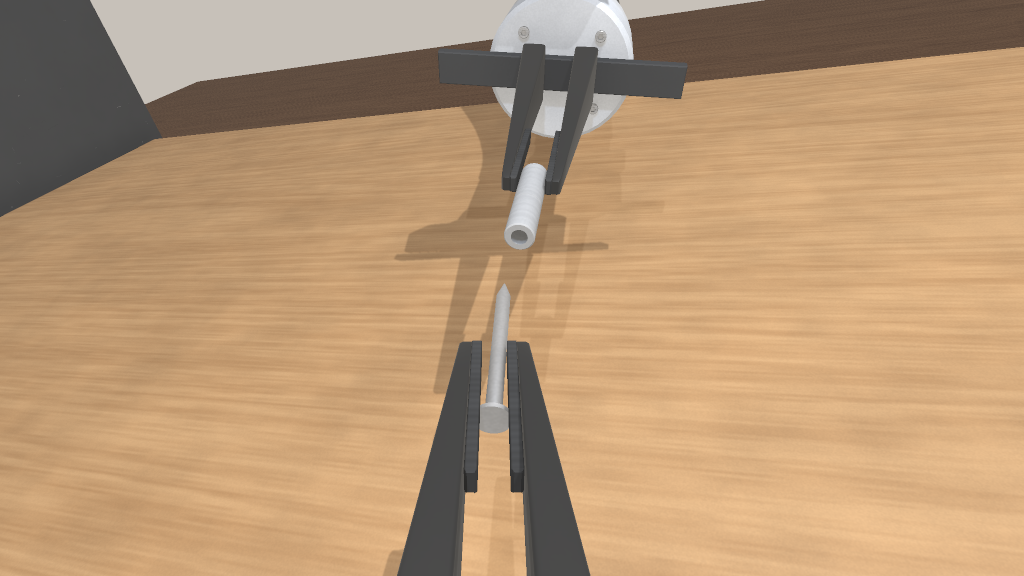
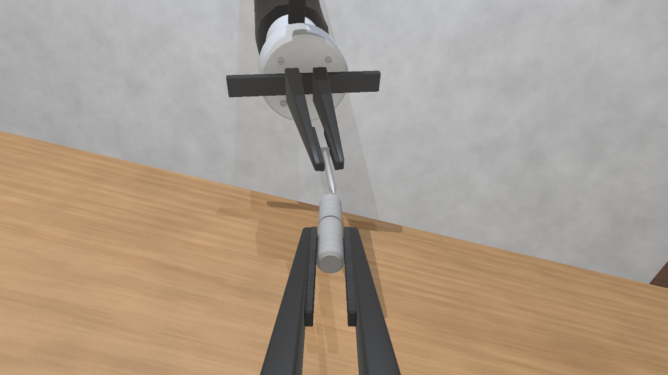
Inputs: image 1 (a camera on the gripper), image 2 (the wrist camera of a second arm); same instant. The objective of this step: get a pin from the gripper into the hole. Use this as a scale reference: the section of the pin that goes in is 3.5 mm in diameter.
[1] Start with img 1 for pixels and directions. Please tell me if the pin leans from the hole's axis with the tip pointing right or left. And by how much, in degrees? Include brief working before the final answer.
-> Tip at [504, 284]
30 mm back along its center line: [497, 365]
If it were straight, that would be at [483, 368]
The difference has a component of 13.2 px right
At about 4.65 px/mm, that's 13.2 / 4.65 = 2.8 mm
Its back end leans asin(2.8 / 30) = 5° that way, so its tip points left
=> Left, 5°

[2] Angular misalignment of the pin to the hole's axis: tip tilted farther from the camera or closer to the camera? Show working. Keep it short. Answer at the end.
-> If it were straight, the pin would be seen about 38° from end-on
It's seen about 35° from end-on
Its back end leans 38 - 35 = 3° closer to the camera, so its tip points farther from the camera
=> Farther

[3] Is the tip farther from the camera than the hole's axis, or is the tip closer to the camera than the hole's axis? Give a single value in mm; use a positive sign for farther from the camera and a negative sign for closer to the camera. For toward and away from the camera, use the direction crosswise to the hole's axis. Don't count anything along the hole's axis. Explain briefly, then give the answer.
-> Img 1: tip at [504, 284], hole at [519, 237]
Img 2: tip at [333, 193], hole at [330, 203]
Let g be the gap along the axis, d the offset away from img 1's camera, and s the offset to the right in img 1
s ≈ -0.7 mm
In img 1 it looks 12.6 mm out along the axis: 0.55 g + 0.83 d = 12.6
In img 2 it looks 4.1 mm out along the axis: 0.49 g - 0.86 d - 0.16 s = 4.1
Solving: g = 16.1 mm, d = 4.5 mm
=> 4.5

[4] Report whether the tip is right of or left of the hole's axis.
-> Left
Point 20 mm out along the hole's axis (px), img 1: [508, 280]
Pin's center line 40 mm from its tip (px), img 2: [325, 156]
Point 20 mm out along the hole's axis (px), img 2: [330, 181]
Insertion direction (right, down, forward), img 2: [0.00, 0.45, -0.89]
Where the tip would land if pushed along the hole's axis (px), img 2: [334, 212]
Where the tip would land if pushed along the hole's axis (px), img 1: [513, 249]

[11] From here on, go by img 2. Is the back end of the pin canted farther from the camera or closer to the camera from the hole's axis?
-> Closer

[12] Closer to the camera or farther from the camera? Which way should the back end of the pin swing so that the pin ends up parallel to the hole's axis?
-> Farther
